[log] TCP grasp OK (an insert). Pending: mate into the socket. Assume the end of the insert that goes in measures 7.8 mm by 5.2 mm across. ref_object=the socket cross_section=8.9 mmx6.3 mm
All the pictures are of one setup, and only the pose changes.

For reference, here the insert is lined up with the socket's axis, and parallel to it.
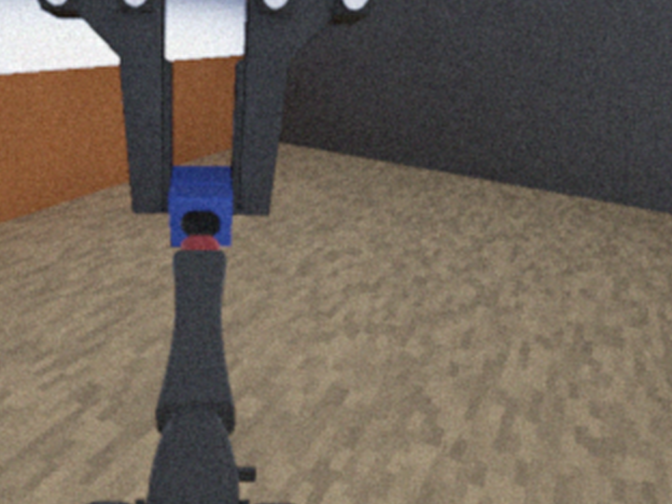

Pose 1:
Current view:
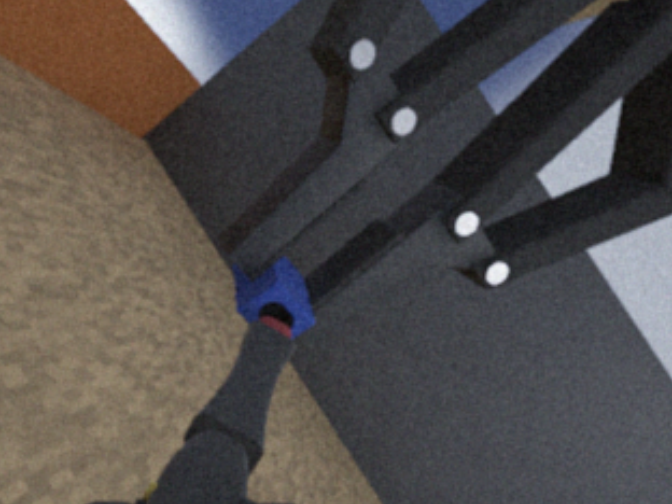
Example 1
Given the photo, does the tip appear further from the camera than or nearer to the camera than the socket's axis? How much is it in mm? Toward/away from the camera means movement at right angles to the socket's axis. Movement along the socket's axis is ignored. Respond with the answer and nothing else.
further, 1 mm
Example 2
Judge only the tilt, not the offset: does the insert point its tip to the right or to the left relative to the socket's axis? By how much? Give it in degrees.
right, 10°
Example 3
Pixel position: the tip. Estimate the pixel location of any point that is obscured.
x=273, y=331
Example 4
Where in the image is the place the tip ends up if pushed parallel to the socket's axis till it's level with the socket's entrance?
x=272, y=322

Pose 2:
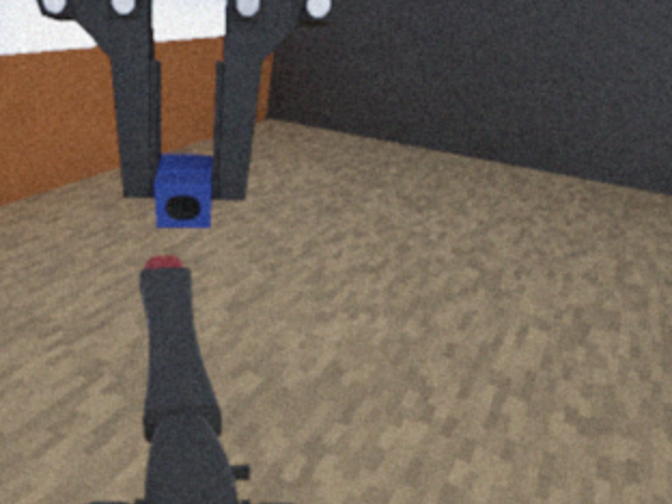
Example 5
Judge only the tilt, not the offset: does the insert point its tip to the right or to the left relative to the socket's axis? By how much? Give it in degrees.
left, 6°
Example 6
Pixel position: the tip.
x=163, y=266
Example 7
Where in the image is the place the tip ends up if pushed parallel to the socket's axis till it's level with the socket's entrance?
x=173, y=207

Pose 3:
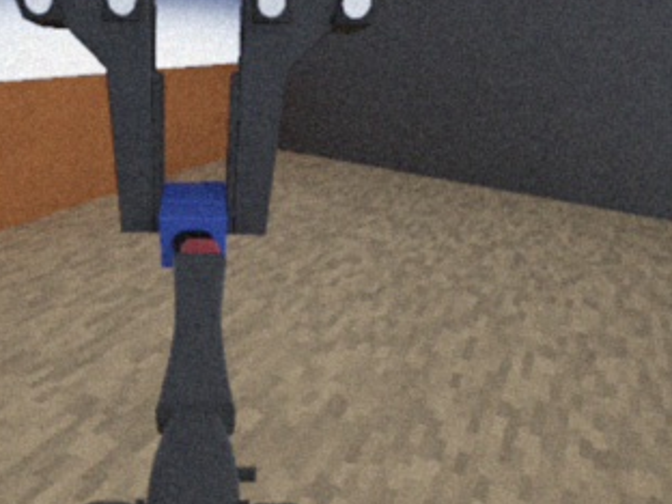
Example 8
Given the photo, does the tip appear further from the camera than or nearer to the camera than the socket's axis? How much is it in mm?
0 mm
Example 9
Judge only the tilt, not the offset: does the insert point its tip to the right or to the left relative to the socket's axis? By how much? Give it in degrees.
0°
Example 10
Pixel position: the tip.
x=200, y=250
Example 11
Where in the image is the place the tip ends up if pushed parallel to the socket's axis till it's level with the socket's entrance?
x=200, y=244

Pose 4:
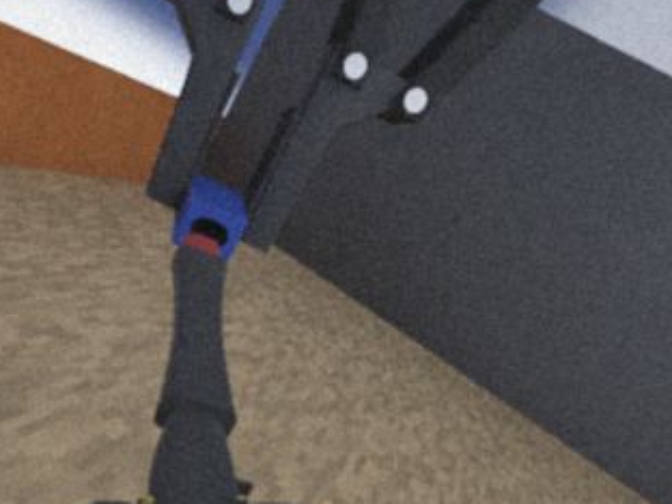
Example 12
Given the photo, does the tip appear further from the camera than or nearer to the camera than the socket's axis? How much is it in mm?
nearer, 2 mm
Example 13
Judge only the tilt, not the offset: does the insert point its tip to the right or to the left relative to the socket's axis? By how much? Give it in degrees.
right, 1°
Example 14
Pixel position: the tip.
x=199, y=247
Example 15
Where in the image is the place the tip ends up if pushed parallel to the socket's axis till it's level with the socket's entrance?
x=199, y=226

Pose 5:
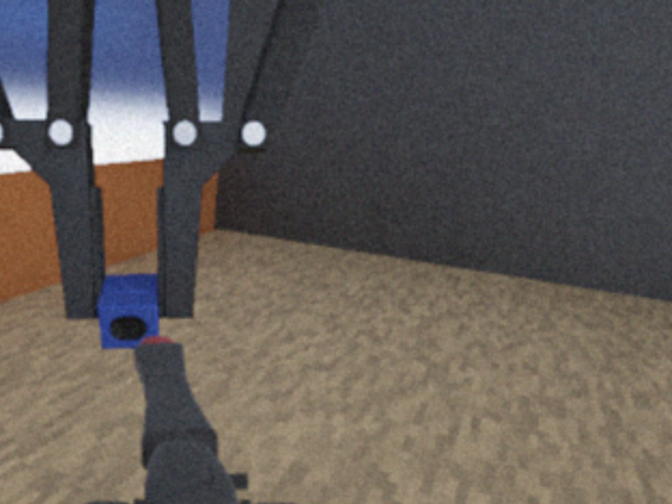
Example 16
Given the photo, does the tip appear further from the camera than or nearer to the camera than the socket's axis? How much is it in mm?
nearer, 2 mm
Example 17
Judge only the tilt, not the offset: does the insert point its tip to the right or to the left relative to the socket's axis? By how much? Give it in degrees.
left, 3°
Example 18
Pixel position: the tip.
x=157, y=347
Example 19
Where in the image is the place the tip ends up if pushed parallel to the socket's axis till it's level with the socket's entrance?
x=158, y=325

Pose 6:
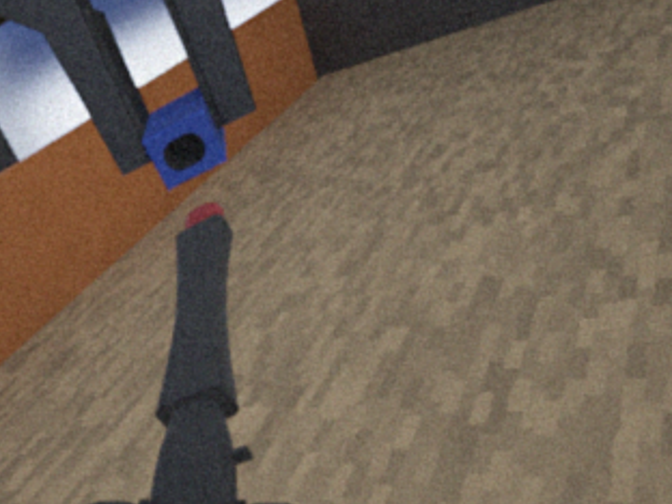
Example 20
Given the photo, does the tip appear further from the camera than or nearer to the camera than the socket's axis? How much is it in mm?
further, 8 mm
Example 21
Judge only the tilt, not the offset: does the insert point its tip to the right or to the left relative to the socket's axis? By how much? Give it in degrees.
0°
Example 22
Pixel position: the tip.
x=204, y=217
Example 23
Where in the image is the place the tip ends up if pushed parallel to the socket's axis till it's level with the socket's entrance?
x=205, y=193

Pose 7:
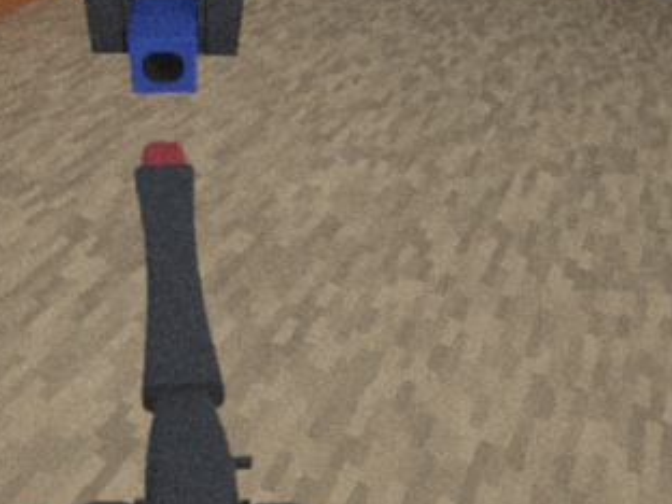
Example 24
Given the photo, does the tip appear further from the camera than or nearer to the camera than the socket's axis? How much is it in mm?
further, 1 mm
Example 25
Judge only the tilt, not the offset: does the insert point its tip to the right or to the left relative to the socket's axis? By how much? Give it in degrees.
left, 5°
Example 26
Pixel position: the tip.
x=162, y=153
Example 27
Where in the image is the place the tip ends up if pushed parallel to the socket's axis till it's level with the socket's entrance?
x=169, y=71
